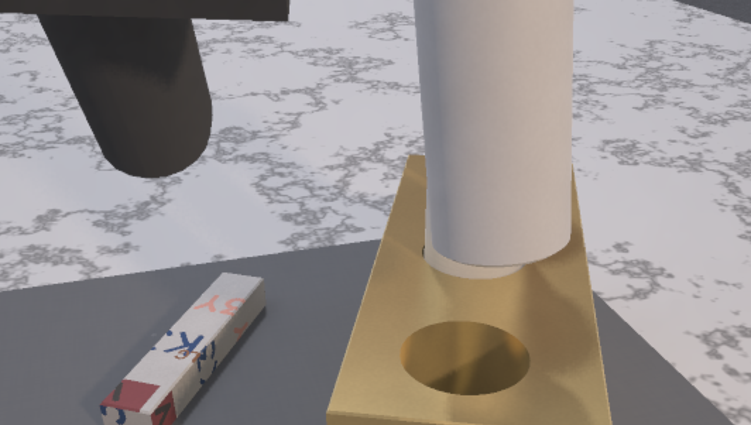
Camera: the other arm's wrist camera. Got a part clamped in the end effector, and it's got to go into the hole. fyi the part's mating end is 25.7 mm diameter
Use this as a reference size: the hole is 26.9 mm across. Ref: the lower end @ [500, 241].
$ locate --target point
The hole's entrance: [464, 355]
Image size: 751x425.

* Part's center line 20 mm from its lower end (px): [496, 136]
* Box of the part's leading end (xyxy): [438, 219, 562, 267]
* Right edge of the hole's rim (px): [530, 361]
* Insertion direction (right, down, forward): [0.00, 0.84, 0.55]
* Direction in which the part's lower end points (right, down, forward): [0.10, 0.87, 0.48]
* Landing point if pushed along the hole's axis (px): [489, 357]
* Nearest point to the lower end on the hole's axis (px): [472, 240]
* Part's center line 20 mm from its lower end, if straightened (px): [509, 138]

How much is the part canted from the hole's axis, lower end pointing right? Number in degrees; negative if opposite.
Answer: 6

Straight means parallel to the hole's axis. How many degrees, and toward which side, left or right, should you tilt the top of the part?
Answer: 6 degrees, right

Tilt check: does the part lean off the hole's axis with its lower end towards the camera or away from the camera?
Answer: Towards

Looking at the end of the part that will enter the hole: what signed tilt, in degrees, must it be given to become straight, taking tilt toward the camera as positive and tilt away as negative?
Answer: -4°
